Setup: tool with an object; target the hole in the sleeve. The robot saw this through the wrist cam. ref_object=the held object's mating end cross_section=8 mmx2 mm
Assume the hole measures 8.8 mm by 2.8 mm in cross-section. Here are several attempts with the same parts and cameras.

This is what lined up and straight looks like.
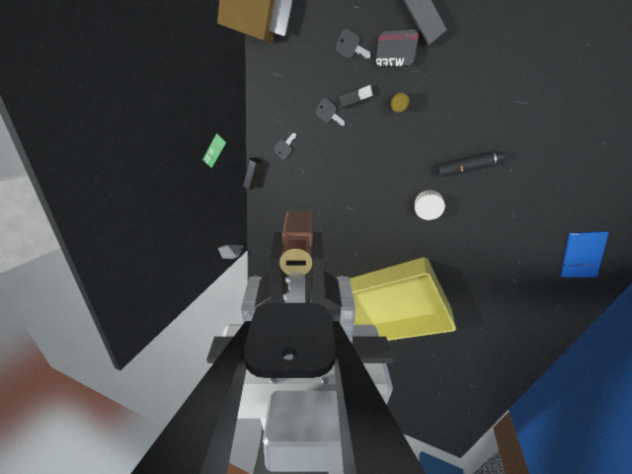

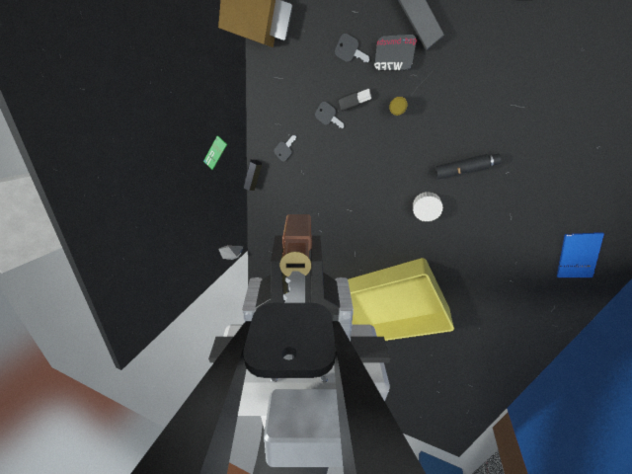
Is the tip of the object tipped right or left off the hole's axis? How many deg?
0°

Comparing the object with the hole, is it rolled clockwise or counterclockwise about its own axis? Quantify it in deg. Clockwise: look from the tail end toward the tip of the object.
0°

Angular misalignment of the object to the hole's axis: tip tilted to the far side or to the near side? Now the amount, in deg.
0°

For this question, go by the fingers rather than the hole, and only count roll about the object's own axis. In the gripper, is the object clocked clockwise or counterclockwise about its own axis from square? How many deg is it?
0°

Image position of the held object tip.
(295, 273)

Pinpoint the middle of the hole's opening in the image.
(295, 265)

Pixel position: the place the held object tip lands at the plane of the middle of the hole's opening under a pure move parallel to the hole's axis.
(296, 258)

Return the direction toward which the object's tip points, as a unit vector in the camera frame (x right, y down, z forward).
[0.00, -0.43, 0.90]

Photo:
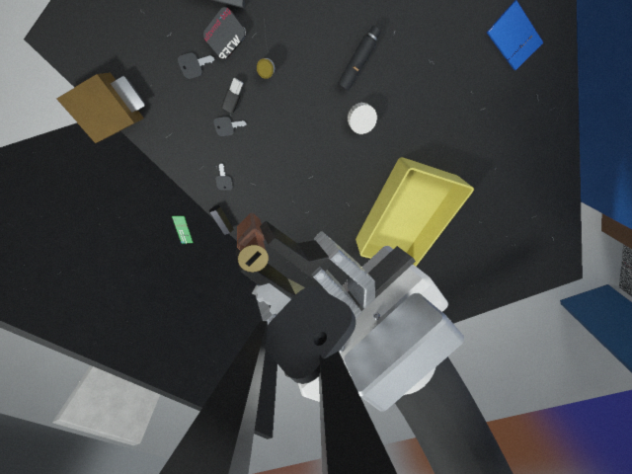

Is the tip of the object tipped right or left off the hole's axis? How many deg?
left, 22°

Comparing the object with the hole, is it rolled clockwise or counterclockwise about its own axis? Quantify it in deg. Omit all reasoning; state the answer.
clockwise, 12°

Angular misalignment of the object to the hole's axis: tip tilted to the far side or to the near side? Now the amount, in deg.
far side, 6°

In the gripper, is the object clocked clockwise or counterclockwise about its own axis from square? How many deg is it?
counterclockwise, 34°

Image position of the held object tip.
(259, 289)

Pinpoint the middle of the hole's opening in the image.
(253, 258)

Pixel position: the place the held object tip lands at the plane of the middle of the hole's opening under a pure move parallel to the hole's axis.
(255, 262)

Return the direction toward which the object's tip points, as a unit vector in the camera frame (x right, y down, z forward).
[-0.58, -0.19, 0.79]

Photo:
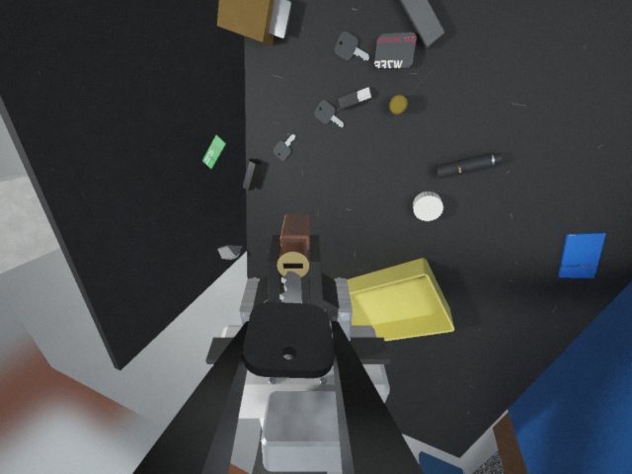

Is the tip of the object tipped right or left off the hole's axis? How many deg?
left, 3°

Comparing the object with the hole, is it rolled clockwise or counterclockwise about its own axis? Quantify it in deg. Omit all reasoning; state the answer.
clockwise, 7°

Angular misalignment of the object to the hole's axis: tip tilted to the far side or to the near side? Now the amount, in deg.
0°

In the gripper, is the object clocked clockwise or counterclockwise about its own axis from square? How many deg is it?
clockwise, 7°

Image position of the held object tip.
(290, 273)

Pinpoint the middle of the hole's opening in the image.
(293, 265)

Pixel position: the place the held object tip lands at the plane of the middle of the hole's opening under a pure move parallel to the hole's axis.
(291, 261)

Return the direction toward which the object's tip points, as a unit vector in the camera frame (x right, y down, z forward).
[-0.05, -0.43, 0.90]
